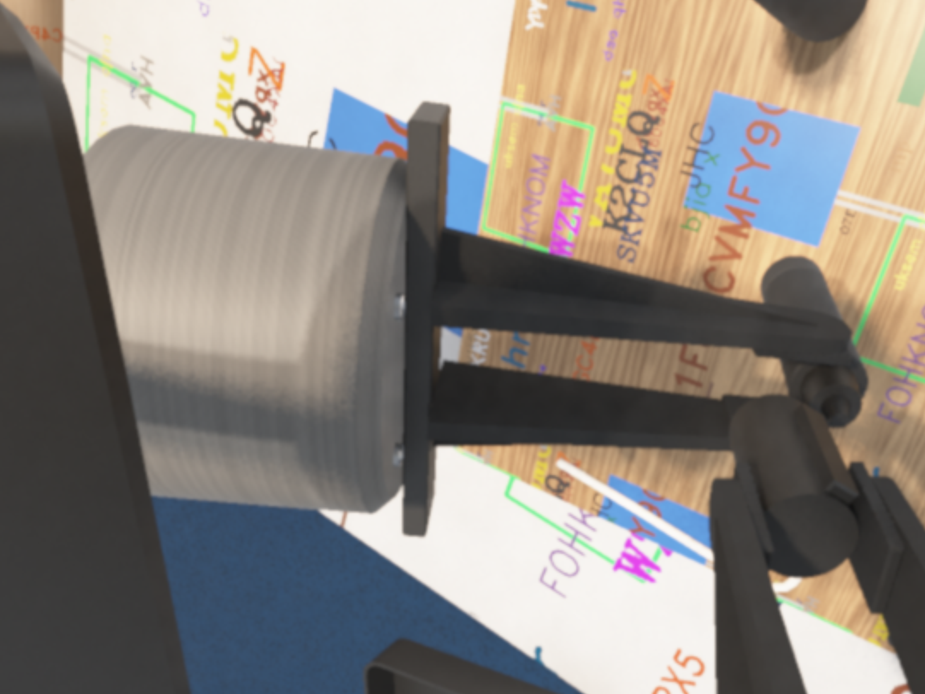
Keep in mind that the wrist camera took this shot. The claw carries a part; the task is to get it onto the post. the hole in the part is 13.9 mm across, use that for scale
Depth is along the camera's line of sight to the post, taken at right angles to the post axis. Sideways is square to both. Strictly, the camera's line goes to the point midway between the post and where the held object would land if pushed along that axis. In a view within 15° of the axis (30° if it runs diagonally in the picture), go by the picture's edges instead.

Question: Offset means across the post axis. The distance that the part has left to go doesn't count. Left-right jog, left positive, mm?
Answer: -14.1 mm

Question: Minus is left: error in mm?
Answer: -14.1 mm

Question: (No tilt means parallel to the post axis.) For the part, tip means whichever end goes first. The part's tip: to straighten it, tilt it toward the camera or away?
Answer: Toward, by 3°.

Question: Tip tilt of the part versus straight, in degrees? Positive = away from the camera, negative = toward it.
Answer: +3°

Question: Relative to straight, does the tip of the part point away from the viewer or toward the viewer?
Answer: away

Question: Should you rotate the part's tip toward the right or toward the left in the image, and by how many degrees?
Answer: Toward the right, 3°

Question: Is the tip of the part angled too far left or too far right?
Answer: Too far left

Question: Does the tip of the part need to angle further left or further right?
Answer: Further right

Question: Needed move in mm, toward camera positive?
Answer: -6.3 mm
